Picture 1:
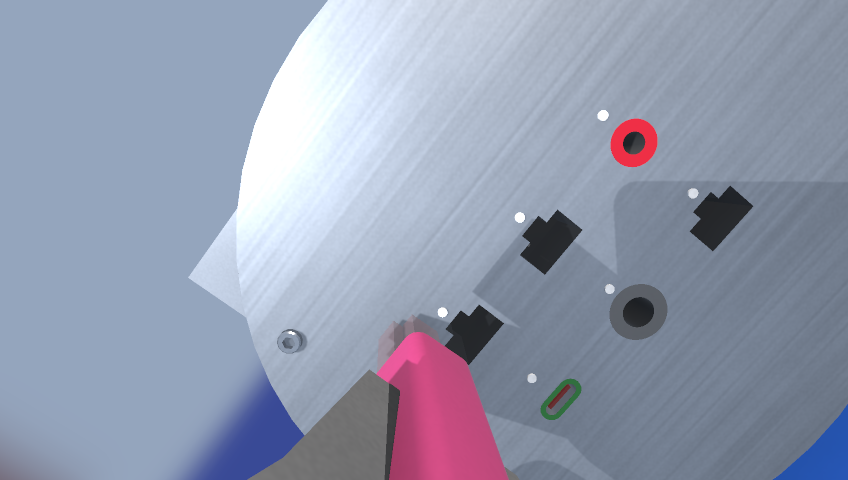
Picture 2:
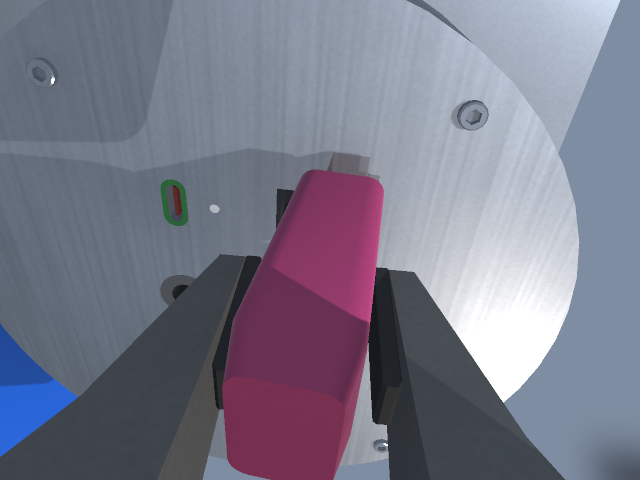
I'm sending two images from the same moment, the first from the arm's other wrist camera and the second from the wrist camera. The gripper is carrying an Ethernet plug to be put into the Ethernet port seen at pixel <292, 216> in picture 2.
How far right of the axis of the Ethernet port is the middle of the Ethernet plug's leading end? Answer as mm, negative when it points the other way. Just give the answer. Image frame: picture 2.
9.6
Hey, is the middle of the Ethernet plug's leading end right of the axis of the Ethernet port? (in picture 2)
Yes
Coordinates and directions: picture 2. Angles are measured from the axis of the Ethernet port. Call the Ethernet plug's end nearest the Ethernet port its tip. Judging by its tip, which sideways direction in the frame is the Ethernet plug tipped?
Right
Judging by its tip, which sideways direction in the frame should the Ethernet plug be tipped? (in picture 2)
Left
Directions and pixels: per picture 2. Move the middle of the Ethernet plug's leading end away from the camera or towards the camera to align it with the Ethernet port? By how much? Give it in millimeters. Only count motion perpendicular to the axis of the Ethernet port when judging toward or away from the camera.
Away, 10.1 mm
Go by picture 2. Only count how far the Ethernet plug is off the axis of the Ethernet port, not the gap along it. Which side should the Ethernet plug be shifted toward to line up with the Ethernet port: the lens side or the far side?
the far side
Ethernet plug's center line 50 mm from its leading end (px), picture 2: [287, 413]
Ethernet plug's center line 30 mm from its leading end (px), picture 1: [417, 450]
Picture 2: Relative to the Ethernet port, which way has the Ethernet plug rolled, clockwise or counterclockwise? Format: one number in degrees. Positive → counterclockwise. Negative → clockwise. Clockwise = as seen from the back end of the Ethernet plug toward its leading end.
0
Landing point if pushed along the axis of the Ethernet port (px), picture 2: [348, 179]
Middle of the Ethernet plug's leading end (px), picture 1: [407, 343]
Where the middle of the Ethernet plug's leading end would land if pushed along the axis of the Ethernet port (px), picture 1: [407, 340]
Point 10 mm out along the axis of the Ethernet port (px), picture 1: [481, 357]
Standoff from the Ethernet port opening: 1.4 mm
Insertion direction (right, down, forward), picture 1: [-0.02, -0.17, 0.99]
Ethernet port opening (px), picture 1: [473, 335]
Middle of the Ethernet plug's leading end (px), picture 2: [348, 182]
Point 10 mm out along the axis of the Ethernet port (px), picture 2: [285, 244]
